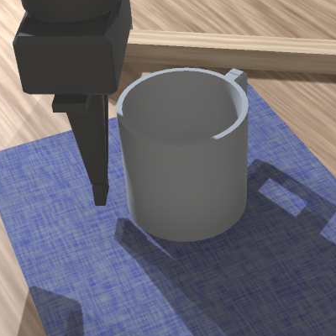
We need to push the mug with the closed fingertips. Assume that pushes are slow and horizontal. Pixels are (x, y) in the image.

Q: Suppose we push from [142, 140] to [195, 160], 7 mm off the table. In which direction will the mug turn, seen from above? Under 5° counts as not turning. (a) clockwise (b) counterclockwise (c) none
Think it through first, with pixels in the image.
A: In the image, it goes mostly right.
The center of mass is at [190, 157]. Projected to the push's height, it's at [191, 186].
The push's line passes above the center of mass.
Pushing right, above the center of mass, turns it clockwise.
Answer: a
